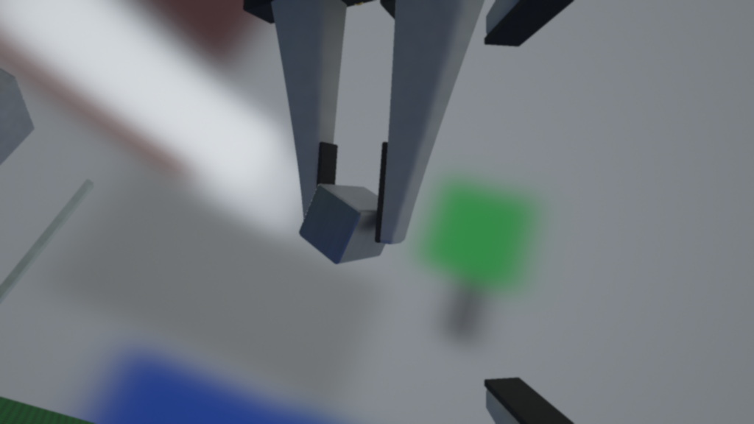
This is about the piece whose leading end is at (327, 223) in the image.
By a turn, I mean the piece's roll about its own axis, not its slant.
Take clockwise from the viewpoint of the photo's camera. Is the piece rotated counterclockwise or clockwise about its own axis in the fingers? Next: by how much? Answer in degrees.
Clockwise, 24°

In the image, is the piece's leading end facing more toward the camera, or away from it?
Toward
